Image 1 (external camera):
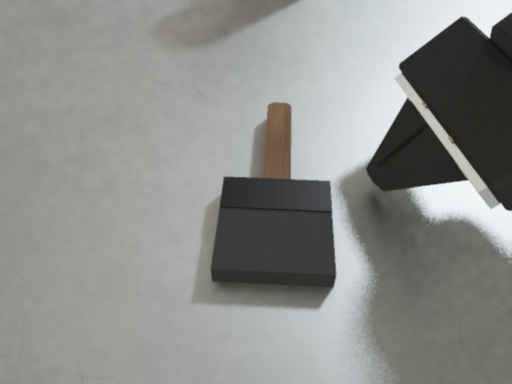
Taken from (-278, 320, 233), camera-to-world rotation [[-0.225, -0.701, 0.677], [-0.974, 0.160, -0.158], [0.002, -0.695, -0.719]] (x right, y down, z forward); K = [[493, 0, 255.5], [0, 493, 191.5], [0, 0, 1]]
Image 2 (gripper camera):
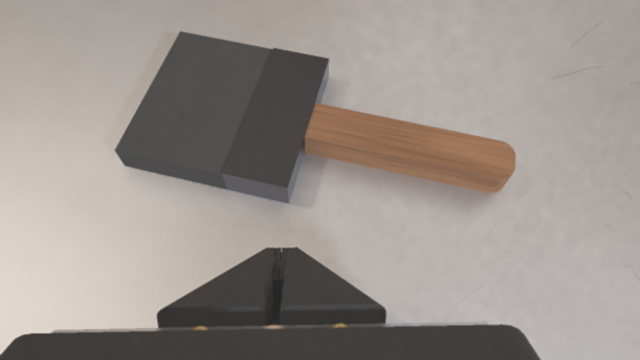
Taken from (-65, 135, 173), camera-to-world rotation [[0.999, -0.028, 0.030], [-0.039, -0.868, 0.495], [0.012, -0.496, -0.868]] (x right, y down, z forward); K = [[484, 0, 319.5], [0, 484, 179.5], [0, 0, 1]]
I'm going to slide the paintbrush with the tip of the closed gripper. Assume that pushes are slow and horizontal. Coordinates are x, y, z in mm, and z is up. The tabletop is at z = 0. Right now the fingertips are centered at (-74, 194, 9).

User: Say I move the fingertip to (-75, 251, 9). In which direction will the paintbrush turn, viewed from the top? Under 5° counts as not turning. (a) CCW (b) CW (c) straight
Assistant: c
